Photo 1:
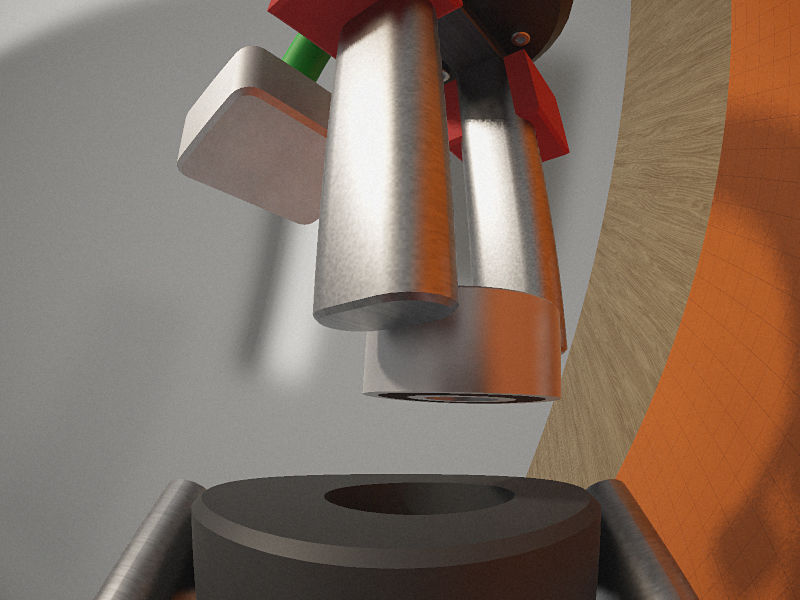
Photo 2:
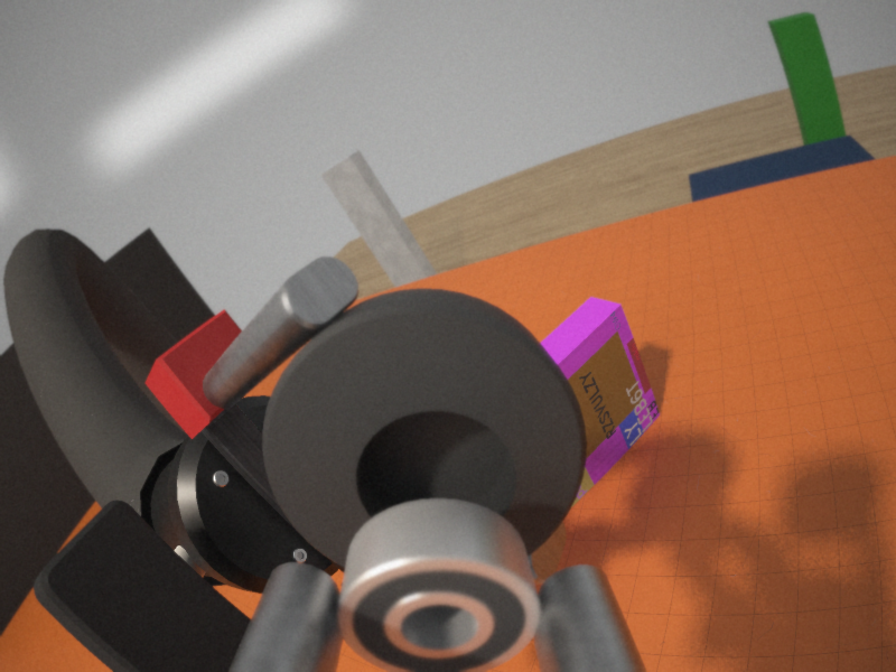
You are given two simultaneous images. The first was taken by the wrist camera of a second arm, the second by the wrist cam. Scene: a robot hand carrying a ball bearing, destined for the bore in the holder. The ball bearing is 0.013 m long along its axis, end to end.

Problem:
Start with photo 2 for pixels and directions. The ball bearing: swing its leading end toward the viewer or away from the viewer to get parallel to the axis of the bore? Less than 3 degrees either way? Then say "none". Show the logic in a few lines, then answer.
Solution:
If it were straight, the ball bearing would be seen about 42° from end-on
It's seen about 44° from end-on
Its rear end leans 44 - 42 = 2° away from the viewer, so its leading end points toward the viewer
So: none

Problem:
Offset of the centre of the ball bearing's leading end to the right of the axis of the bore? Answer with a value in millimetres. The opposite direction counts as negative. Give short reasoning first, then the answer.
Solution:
Leading end at (437,568), bore at (436,484)
Gap along the axis ≈ 14.9 mm
Pushed straight in, it lands at (437,517)
Its miss has a component of 2.3 px to the right
Scale that way ≈ 5.41 px/mm
Offset = 2.3 / 5.41 = 0.4 mm
So: 0.4

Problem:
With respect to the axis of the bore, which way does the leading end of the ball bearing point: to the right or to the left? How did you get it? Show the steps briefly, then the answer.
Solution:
Leading end at (437,568)
10 mm back along its center line: (438,614)
If it were straight, that would be at (436,612)
The difference has a component of 2.2 px to the right
At about 6.88 px/mm, that's 2.2 / 6.88 = 0.3 mm
Its rear end leans asin(0.3 / 10) = 2° that way, so its leading end points to the left
So: Left

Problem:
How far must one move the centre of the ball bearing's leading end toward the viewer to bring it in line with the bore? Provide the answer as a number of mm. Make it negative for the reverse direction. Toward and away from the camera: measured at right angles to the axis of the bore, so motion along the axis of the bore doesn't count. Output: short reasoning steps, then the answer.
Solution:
Photo 2: leading end at (437,568), bore at (436,484)
Photo 1: leading end at (461,399), bore at (419,495)
Let g be the gap along the axis, d the offset away from photo 2's camera, and s the offset to the right in photo 2
s ≈ 0.4 mm
In photo 2 it looks 14.2 mm out along the axis: 0.52 g + 0.85 d = 14.2
In photo 1 it looks 14.0 mm out along the axis: 0.99 g - 0.1 d + 0.14 s = 14.0
Solving: g = 14.9 mm, d = 7.6 mm
So: 7.6

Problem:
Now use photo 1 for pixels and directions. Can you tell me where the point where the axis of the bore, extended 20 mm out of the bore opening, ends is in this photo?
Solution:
(419,369)

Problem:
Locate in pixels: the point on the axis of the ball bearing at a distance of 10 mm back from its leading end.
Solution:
(463,333)

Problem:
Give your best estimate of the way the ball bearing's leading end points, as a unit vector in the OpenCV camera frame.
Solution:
[-0.06, 0.96, -0.28]

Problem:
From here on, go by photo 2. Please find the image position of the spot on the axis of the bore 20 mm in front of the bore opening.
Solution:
(434,554)

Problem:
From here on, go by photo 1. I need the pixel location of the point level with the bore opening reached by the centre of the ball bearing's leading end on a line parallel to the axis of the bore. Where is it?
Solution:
(462,498)

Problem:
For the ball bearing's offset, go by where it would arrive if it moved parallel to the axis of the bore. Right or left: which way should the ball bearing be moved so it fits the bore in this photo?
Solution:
left

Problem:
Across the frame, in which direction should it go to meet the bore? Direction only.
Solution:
left
